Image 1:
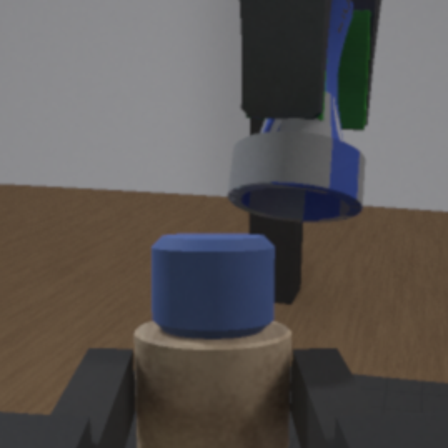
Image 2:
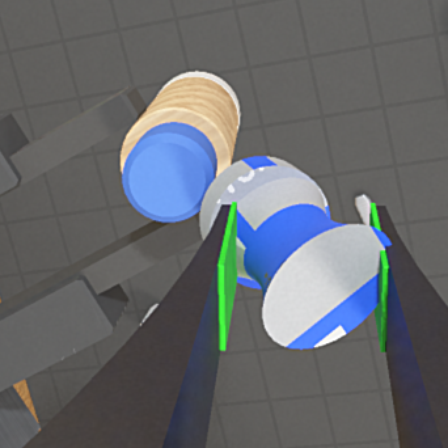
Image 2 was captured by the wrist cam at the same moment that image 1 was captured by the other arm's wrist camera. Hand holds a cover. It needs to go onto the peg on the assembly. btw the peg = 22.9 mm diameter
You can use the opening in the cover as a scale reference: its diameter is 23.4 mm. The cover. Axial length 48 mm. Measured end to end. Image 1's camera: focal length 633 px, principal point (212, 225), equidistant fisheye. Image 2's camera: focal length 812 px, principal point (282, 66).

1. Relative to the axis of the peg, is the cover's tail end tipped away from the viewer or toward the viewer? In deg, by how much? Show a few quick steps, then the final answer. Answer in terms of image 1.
If it were straight, the cover would be seen about 90° from end-on
It's seen about 106° from end-on
Its tail end leans 106 - 90 = 16° away from the viewer, so its leading end points toward the viewer
So: away, 16 degrees
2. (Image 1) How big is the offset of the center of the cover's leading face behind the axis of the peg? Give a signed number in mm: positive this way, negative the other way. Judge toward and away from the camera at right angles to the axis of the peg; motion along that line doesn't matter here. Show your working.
Image 1: leading end at (294, 205), peg at (212, 236)
Image 2: leading end at (258, 214), peg at (167, 180)
Let g be the gap along the axis, d the offset away from image 1's camera, and s the offset to the right in image 1
s ≈ 16.2 mm
In image 1 it looks 6.6 mm out along the axis: 1.0 g + 0.05 d = 6.6
In image 2 it looks -1.1 mm out along the axis: 0.3 g - 0.74 d + 0.61 s = -1.1
Solving: g = 5.7 mm, d = 17.2 mm
So: 17.2
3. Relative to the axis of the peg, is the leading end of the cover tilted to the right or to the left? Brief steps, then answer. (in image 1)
Leading end at (294, 205)
10 mm back along its center line: (298, 160)
If it were straight, that would be at (294, 157)
The difference has a component of 4.8 px to the right
At about 4.64 px/mm, that's 4.8 / 4.64 = 1.0 mm
Its tail end leans asin(1.0 / 10) = 6° that way, so its leading end points to the left
So: left
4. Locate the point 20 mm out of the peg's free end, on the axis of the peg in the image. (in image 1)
(212, 128)
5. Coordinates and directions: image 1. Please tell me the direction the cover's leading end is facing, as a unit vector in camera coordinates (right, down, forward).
[-0.12, 0.97, -0.23]
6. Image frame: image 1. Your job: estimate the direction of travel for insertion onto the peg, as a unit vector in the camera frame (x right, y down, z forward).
[0.00, 1.00, 0.04]
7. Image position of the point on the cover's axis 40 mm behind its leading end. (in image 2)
(315, 271)
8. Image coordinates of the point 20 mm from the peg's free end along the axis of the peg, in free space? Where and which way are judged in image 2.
(156, 204)
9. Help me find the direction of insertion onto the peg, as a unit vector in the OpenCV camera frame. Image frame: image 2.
[-0.02, -0.14, 0.99]
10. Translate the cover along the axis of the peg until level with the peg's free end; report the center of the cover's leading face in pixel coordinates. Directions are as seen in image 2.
(258, 207)
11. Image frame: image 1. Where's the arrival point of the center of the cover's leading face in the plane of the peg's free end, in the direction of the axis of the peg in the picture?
(294, 232)
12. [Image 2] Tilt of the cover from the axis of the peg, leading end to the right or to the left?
left
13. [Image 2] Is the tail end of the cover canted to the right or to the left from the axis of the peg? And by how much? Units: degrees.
right, 16 degrees
